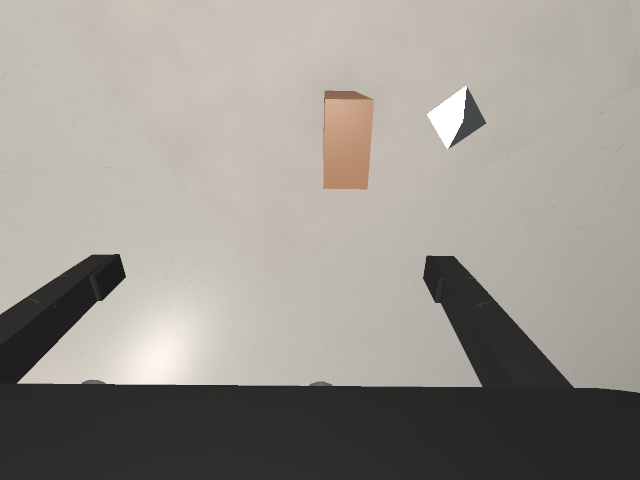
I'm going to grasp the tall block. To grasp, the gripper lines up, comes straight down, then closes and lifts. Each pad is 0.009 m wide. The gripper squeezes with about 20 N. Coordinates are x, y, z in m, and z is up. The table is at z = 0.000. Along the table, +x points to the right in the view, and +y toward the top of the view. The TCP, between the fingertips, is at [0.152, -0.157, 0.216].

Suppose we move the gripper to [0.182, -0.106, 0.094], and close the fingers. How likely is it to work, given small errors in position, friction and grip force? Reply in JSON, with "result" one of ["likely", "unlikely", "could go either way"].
{"result": "could go either way"}

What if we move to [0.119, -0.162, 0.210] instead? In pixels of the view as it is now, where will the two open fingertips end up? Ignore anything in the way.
[49, 266] and [330, 268]

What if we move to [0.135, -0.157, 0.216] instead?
[74, 264] and [374, 266]
